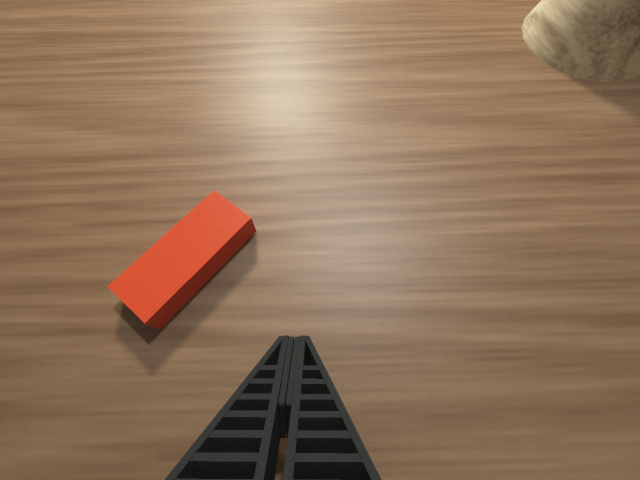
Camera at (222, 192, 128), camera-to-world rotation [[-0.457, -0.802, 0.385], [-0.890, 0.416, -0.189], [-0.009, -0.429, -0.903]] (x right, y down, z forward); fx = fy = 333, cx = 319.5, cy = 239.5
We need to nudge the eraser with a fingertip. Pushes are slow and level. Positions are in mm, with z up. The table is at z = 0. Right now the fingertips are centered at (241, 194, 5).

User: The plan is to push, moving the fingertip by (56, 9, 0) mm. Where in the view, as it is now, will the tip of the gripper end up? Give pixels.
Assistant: (216, 233)

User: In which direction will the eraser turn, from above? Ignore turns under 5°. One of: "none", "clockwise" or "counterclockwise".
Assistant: counterclockwise
